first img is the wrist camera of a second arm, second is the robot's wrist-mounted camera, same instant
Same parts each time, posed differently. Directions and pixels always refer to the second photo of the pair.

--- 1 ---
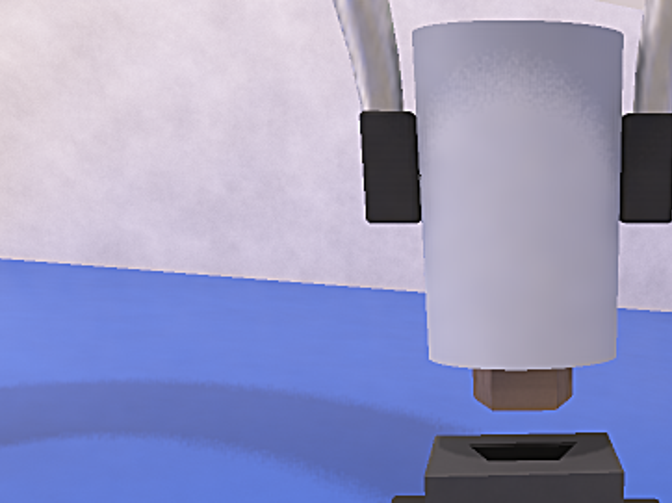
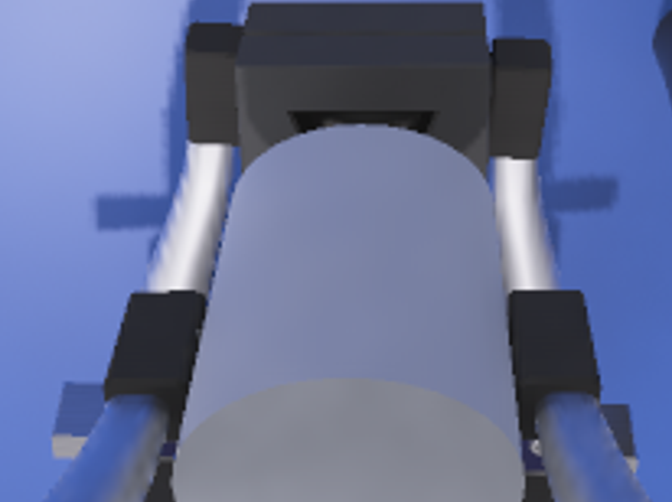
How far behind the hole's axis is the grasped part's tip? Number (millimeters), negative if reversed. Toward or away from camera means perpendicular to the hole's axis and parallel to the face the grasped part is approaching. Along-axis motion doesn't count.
0

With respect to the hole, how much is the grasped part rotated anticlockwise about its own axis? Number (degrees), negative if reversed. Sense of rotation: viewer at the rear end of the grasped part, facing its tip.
0.0

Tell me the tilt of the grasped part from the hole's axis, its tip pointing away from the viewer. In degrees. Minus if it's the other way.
0.1

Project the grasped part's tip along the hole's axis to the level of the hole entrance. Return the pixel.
[366, 146]

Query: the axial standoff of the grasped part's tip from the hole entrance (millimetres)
9 mm

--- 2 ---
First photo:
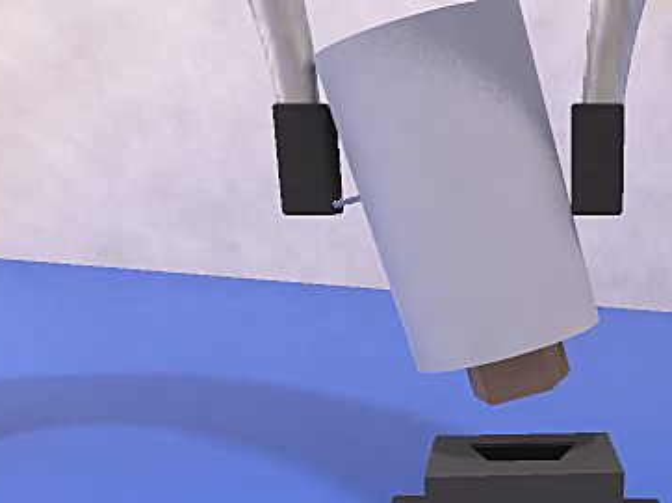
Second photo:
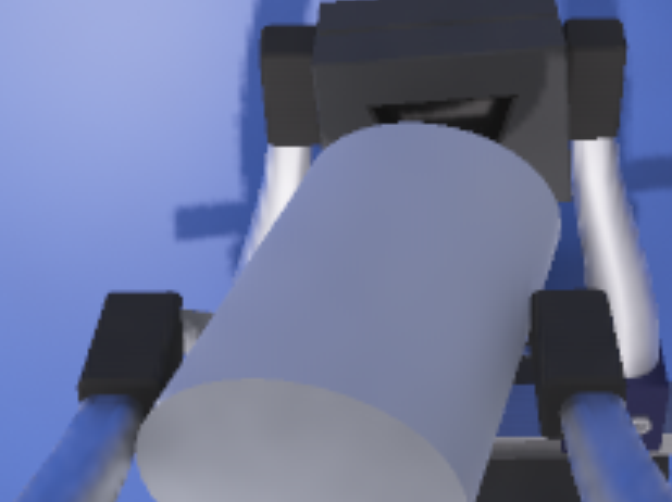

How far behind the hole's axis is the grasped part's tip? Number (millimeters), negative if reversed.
0

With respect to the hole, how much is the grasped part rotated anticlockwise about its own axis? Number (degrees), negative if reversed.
-2.7

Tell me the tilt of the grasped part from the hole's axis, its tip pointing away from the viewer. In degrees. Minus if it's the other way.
-0.9

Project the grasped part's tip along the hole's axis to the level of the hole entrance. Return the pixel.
[444, 135]

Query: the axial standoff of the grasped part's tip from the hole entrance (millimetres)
11 mm

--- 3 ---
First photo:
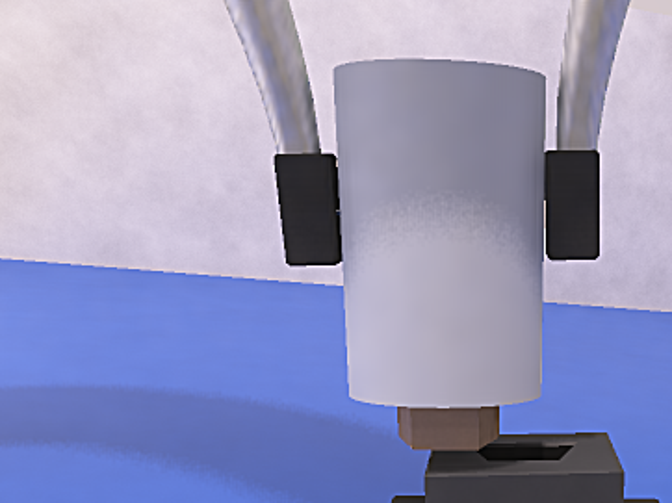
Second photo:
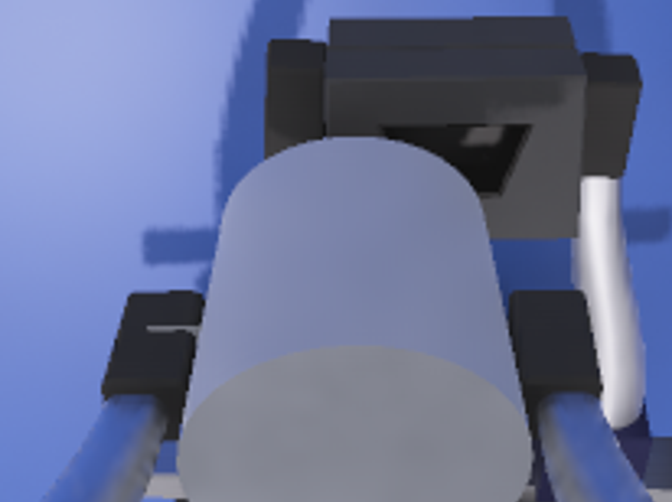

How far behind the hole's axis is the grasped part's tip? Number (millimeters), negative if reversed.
3

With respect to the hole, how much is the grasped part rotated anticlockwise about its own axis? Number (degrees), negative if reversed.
-0.6

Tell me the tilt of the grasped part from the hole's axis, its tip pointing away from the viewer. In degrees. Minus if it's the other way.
3.0

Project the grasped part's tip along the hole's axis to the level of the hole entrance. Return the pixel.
[353, 188]

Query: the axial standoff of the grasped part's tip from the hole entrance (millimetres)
3 mm

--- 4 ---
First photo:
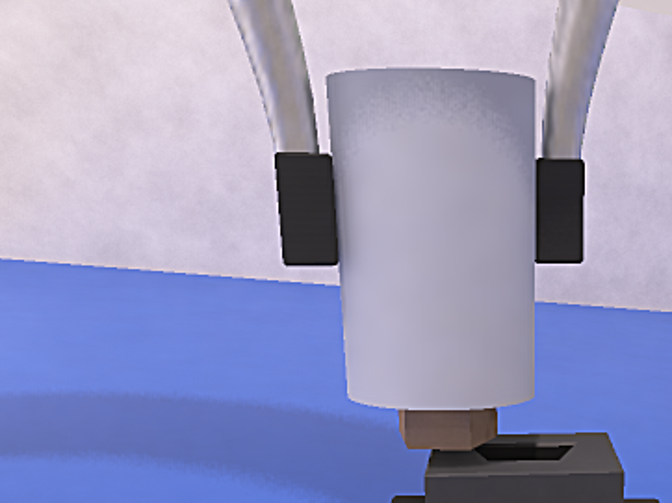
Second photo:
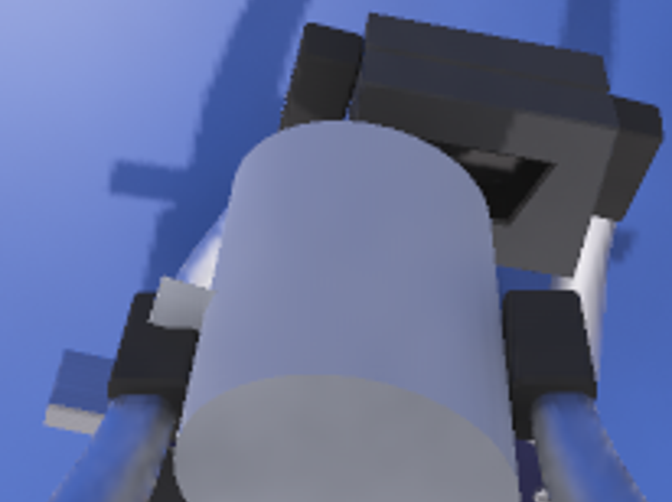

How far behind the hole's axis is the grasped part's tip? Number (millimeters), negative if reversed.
-2

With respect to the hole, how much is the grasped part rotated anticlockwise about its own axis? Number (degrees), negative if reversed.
-7.6

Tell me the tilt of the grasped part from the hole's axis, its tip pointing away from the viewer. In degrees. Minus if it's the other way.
0.8

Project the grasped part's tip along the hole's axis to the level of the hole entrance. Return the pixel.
[364, 169]

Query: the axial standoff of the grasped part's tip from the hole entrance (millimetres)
2 mm
